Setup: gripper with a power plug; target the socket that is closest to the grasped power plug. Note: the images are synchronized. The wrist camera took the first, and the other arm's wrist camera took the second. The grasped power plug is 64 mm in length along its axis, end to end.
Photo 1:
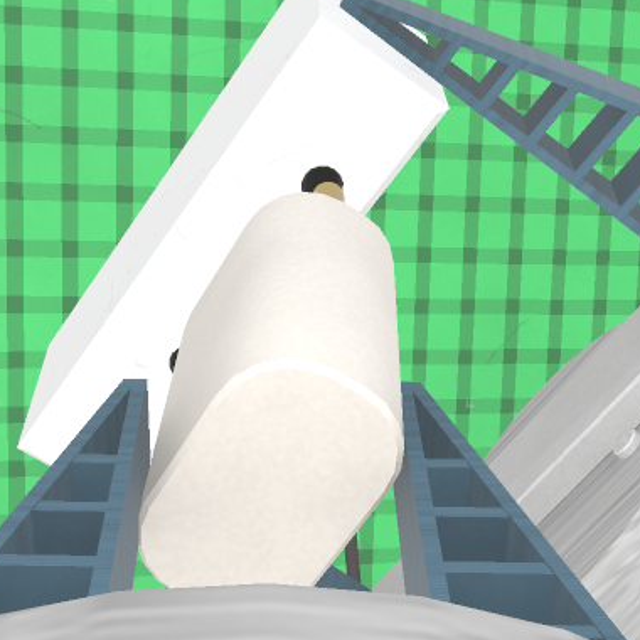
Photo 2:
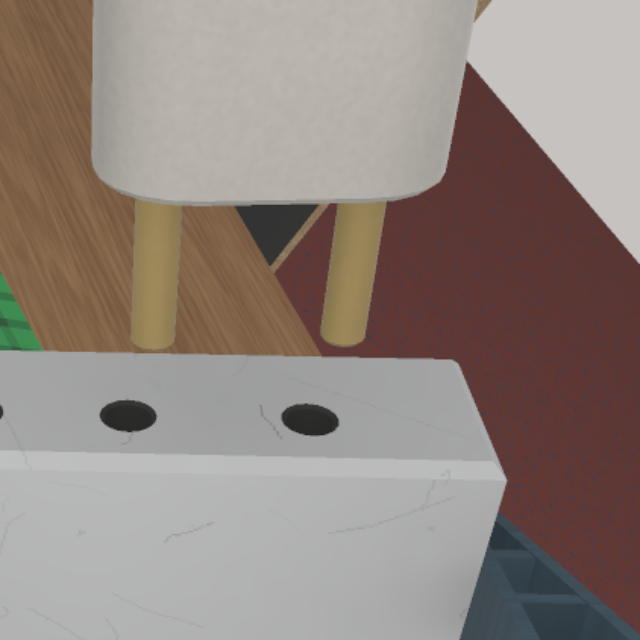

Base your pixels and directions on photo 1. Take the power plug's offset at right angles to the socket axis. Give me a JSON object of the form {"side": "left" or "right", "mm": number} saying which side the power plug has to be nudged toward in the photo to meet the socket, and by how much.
{"side": "left", "mm": 1}
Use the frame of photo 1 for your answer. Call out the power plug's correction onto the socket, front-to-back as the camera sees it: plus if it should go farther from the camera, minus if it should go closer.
+2 mm
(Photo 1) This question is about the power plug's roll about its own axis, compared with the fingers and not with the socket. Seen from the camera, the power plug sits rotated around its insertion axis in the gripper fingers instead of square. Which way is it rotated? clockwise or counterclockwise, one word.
clockwise
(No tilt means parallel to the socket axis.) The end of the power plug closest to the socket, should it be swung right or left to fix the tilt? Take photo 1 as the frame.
It should be swung left.
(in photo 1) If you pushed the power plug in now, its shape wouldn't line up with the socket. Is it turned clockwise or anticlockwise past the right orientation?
It's turned anticlockwise past it.
